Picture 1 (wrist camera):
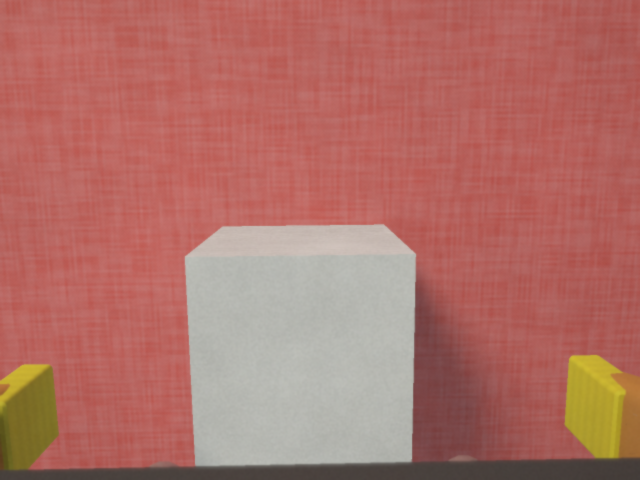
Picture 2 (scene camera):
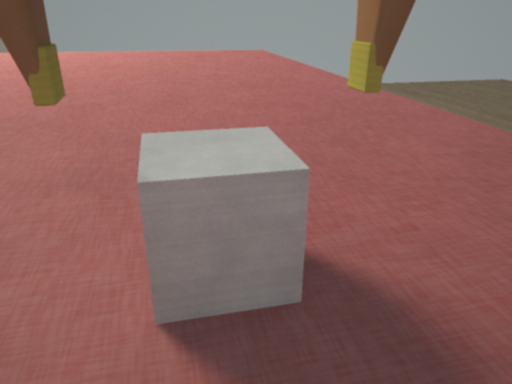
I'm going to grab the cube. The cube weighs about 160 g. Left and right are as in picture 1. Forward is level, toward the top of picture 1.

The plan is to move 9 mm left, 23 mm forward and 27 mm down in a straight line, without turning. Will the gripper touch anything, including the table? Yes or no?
No
